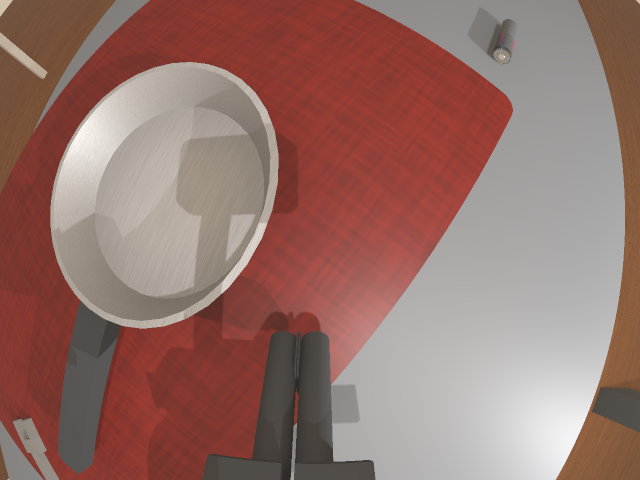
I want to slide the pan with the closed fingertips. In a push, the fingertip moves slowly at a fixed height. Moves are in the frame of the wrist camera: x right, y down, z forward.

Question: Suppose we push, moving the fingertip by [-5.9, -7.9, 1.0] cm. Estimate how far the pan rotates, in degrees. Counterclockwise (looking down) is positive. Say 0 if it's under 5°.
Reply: 27

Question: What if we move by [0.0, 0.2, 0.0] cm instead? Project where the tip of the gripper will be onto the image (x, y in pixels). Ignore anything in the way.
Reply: [300, 348]
